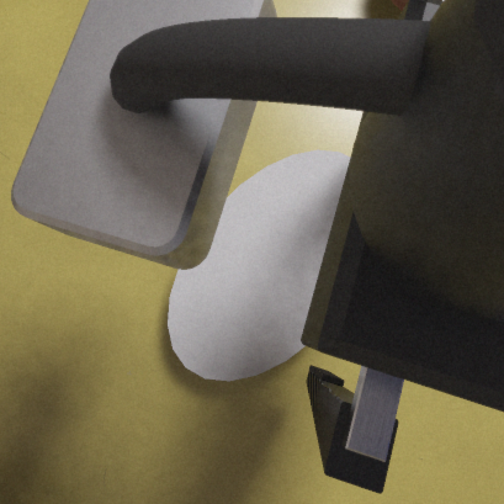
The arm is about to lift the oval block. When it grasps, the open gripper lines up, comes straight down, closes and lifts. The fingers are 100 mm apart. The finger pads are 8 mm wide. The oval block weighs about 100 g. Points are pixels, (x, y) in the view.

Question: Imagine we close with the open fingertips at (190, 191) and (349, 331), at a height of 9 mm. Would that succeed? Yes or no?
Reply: Yes
